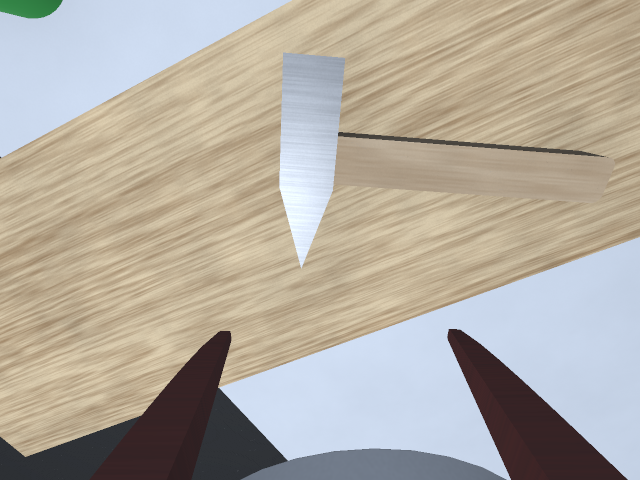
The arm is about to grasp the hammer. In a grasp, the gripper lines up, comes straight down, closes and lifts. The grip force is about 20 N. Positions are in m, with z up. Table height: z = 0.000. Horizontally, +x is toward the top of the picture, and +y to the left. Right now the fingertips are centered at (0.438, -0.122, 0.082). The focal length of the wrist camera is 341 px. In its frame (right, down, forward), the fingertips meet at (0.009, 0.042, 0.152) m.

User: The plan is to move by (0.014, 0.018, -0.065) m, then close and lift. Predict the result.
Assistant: It swings in the fingers, since they grip too far from its center of mass.
